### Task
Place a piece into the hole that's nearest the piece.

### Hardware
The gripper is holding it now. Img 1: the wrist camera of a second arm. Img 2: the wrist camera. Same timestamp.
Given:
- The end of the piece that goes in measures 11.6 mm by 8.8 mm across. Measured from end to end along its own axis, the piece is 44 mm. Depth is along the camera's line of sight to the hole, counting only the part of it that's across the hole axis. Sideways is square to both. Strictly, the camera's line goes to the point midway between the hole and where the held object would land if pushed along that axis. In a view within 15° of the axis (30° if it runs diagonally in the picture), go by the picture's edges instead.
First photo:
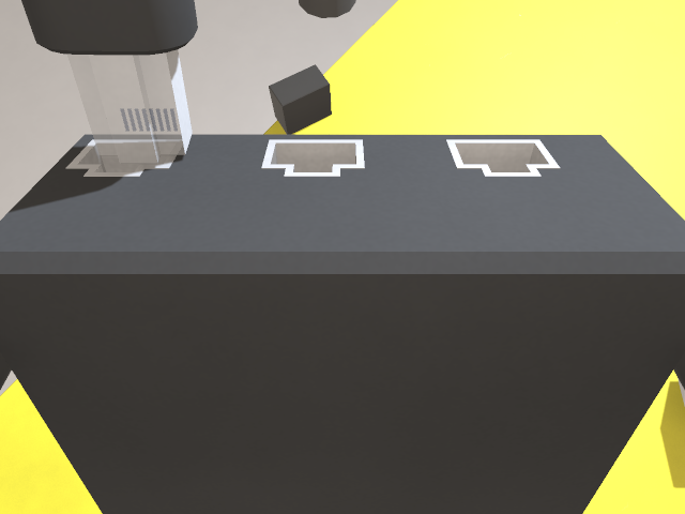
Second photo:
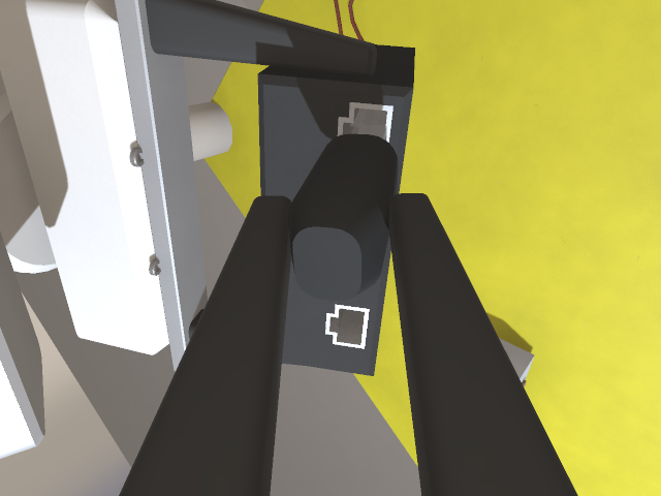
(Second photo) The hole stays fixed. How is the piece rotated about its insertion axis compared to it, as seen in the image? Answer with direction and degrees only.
counterclockwise 5 degrees
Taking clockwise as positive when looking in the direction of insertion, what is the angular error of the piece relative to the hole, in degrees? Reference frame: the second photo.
-5°
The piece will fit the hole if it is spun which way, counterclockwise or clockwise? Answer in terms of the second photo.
clockwise
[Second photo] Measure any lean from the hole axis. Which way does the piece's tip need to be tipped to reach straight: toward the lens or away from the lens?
Away from the lens, by 3°.
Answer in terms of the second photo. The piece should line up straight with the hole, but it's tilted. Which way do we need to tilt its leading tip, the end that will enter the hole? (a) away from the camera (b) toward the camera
a
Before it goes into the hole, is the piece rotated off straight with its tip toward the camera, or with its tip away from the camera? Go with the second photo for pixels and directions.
It's rotated with its tip toward the camera.
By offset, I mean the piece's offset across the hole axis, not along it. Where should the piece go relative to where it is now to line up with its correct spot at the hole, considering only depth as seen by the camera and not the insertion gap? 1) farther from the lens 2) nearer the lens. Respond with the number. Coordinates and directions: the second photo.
2
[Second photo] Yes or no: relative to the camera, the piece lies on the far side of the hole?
Yes
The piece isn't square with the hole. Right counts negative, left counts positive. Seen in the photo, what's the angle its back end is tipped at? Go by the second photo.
3°
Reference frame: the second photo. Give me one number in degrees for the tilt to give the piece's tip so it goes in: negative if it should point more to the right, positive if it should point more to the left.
+3°
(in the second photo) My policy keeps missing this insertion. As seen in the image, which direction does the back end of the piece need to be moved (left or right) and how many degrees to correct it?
Right, 3 degrees
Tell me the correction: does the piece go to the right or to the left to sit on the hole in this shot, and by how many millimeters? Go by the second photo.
To the left, 1.3 millimeters
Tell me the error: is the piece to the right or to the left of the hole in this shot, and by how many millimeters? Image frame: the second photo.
To the right, 1.3 millimeters
